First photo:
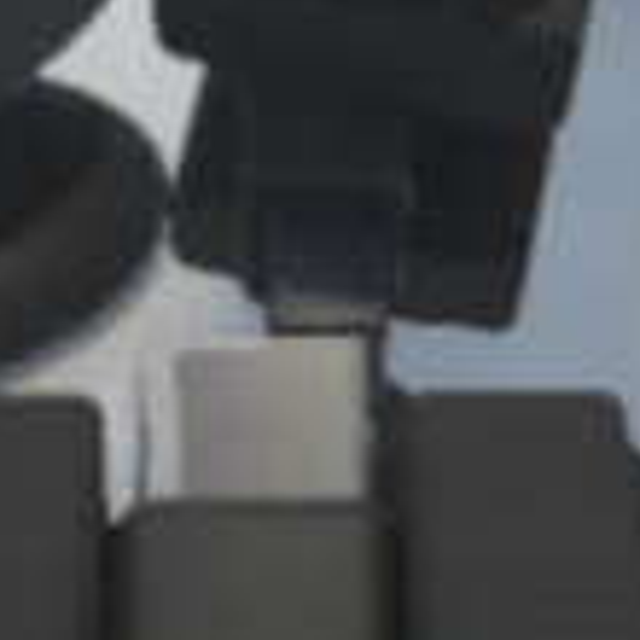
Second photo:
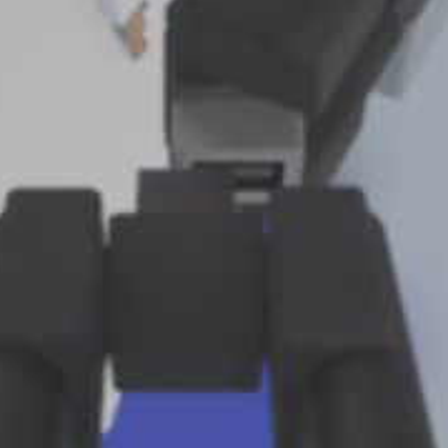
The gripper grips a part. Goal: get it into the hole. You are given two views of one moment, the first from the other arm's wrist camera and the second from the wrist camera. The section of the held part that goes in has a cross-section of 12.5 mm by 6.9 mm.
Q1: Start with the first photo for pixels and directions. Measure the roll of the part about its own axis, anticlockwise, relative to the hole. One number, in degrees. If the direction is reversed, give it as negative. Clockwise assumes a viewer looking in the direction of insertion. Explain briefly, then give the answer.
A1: Across its tip, its midline runs from (266, 368) to (386, 368)
Matched to the hole, that would run from (266, 368) to (386, 368)
So it's rolled about 0°
Final answer: 0

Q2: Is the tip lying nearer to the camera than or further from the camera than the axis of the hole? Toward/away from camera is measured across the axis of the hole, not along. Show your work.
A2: The first photo: tip at (326, 368), hole at (251, 395)
The second photo: tip at (185, 183), hole at (237, 176)
Let g be the gap along the axis, d the offset away from the first photo's camera, and s the offset to the right in the first photo
s ≈ 4.2 mm
In the first photo it looks 1.5 mm out along the axis: 0.94 g - 0.34 d + 0.01 s = 1.5
In the second photo it looks -6.9 mm across the axis (right is positive): -1.0 d + 0.08 s = -6.9
Solving: g = 4.2 mm, d = 7.2 mm
Final answer: Further

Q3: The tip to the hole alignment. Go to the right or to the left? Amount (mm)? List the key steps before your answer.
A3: Tip at (326, 368), hole at (251, 395)
Gap along the axis ≈ 4.2 mm
Pushed straight in, it lands at (327, 438)
Its miss has a component of 75.1 px to the right
Scale that way ≈ 17.98 px/mm
Offset = 75.1 / 17.98 = 4.2 mm
Final answer: 4.2 mm left

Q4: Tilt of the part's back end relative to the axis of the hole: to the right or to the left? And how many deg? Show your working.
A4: Tip at (326, 368)
10 mm back along its center line: (323, 210)
If it were straight, that would be at (323, 210)
The difference has a component of 0.0 px to the right
At about 16.85 px/mm, that's 0.0 / 16.85 = 0.0 mm
Its back end leans asin(0.0 / 10) = 0° that way
Final answer: 0°

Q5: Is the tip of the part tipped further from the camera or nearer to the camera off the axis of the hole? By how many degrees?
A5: 0°
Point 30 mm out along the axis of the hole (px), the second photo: (247, 383)
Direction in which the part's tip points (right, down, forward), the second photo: [0.01, -0.71, 0.70]
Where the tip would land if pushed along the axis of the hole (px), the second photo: (184, 157)

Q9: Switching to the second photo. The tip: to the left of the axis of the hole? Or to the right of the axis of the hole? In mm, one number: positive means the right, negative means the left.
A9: -7.0

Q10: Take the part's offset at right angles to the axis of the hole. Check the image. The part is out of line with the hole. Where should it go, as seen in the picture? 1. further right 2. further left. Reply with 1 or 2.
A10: 1
